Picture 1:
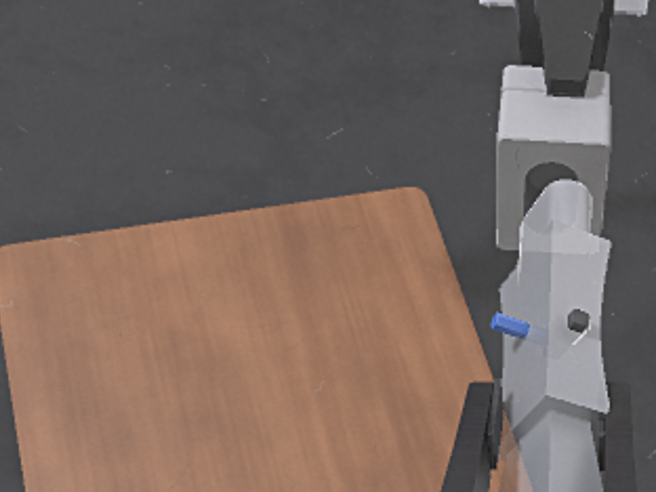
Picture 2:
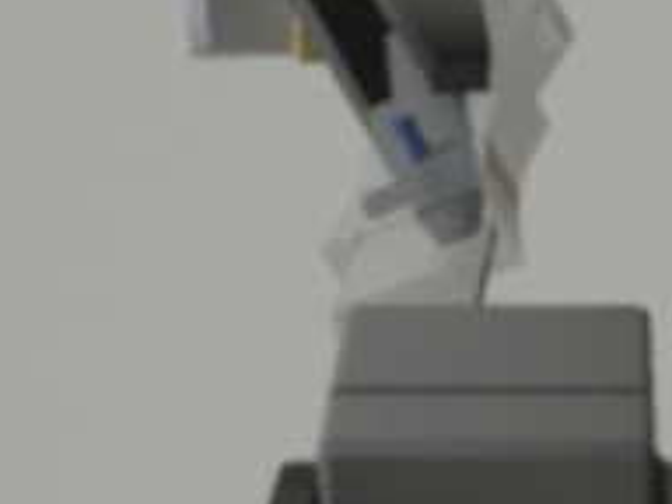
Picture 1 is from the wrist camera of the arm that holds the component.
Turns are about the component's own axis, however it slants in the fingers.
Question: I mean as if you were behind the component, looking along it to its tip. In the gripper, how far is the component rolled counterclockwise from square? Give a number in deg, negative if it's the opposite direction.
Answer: -29.7
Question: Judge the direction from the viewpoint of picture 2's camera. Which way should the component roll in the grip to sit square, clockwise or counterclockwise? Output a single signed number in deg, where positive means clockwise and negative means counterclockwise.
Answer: 29.7
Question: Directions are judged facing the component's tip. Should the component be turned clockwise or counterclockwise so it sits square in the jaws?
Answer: Clockwise
